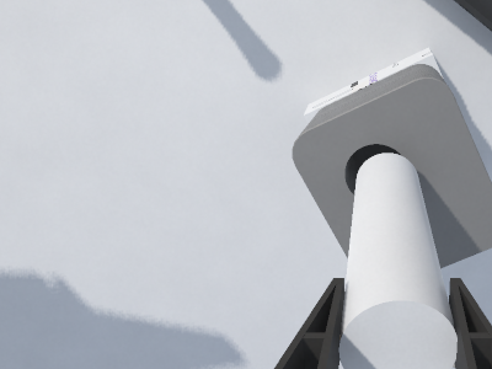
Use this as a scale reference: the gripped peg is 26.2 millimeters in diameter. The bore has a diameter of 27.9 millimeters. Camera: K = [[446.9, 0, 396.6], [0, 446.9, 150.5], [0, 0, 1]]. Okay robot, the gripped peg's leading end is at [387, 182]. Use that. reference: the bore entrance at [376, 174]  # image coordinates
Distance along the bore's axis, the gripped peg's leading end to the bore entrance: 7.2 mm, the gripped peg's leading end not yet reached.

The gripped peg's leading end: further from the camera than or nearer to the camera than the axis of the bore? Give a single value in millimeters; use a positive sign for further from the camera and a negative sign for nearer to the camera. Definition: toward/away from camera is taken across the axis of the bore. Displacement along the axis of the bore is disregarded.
0

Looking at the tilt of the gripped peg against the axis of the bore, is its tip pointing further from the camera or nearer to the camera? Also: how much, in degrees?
nearer, 1 degree

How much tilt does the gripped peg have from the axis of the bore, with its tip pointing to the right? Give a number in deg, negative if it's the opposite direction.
-3

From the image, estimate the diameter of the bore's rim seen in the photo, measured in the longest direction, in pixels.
64 px

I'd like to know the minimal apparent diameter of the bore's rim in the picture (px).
60 px

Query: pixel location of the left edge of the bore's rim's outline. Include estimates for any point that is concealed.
[344, 172]

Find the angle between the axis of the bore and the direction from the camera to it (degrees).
20 degrees

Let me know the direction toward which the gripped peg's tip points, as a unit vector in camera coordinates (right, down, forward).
[-0.05, -0.32, 0.95]

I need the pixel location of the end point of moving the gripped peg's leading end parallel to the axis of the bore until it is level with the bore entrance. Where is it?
[387, 176]
